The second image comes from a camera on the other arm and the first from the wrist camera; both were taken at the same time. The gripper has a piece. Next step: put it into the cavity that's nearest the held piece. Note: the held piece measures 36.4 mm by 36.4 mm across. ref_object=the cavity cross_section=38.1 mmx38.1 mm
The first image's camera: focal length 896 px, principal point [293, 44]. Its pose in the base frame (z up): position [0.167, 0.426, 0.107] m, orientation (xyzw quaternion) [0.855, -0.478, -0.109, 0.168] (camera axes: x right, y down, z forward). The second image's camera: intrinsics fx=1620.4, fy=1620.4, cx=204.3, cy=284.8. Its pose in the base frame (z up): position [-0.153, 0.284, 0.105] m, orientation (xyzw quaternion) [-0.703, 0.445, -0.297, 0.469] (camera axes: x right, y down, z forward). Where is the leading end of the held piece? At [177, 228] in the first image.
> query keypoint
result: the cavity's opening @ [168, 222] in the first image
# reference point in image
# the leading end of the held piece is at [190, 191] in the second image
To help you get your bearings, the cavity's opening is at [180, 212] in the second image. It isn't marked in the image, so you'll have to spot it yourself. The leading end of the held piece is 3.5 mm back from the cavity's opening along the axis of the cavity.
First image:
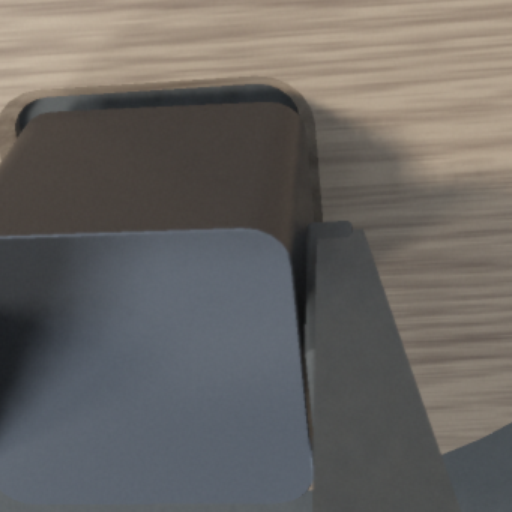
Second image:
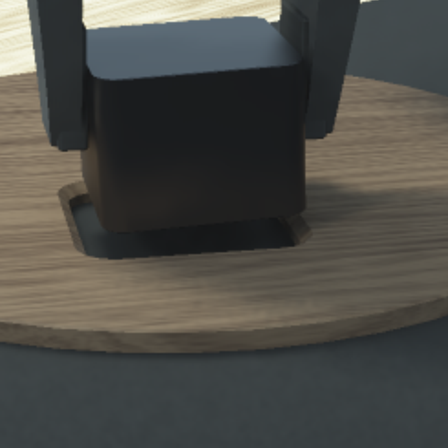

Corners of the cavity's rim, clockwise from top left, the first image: [2, 106], [296, 87], [317, 326], [57, 339]
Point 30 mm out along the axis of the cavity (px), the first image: [124, 384]
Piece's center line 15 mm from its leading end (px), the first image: [154, 303]
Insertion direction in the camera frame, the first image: [0.03, -0.39, 0.92]
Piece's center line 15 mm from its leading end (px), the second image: [186, 111]
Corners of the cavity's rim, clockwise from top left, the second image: [65, 184], [260, 172], [308, 242], [89, 257]
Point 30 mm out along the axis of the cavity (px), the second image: [180, 51]
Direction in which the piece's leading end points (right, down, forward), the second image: [0.04, 0.92, 0.39]
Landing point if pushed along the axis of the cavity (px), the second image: [190, 209]
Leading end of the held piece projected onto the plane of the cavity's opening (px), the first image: [181, 213]

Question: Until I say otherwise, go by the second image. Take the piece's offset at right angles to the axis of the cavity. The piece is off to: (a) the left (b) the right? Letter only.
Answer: b

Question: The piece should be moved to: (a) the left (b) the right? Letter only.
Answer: a

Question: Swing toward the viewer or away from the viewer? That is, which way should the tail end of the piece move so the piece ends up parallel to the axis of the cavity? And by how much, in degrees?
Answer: 0°

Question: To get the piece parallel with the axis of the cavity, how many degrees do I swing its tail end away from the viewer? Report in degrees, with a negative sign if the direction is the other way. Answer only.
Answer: 0

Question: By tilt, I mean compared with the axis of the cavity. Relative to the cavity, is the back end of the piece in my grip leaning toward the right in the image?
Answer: No

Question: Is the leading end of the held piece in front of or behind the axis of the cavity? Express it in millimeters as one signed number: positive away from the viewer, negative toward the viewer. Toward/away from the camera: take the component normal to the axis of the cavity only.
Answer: 1.5

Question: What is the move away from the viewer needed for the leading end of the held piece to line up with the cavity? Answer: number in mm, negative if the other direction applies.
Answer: -1.5
